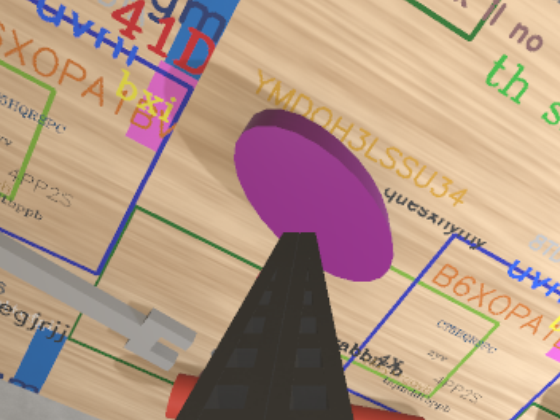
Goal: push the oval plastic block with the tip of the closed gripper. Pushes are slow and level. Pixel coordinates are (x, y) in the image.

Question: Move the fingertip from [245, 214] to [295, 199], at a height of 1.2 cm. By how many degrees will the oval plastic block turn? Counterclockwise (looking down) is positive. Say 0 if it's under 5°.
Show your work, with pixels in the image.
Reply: In the image, it goes mostly right.
The center of mass is at [318, 196].
The push's line passes through the center of mass.
Pushing right, through the center of mass, slides it with almost no turn.
Answer: 0
